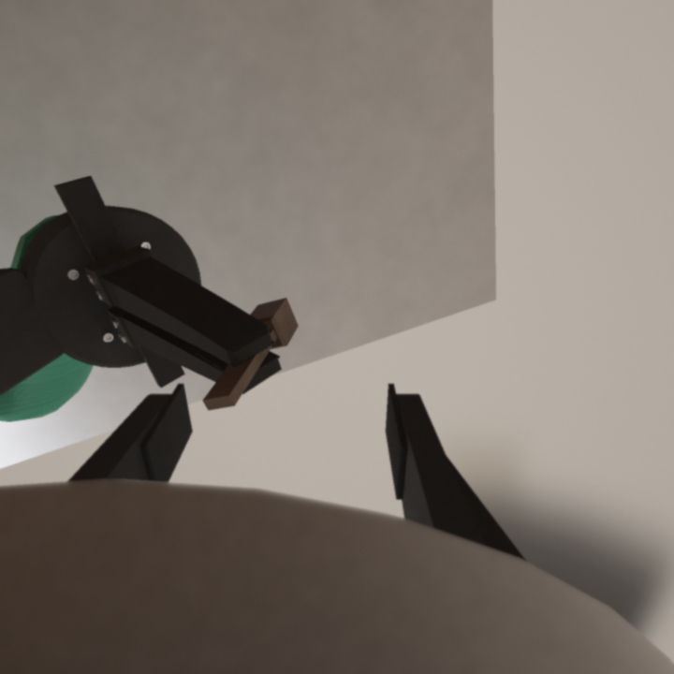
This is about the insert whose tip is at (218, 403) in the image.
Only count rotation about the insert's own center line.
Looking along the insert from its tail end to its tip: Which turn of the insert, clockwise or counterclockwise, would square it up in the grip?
Counterclockwise
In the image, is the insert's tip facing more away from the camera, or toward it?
Toward
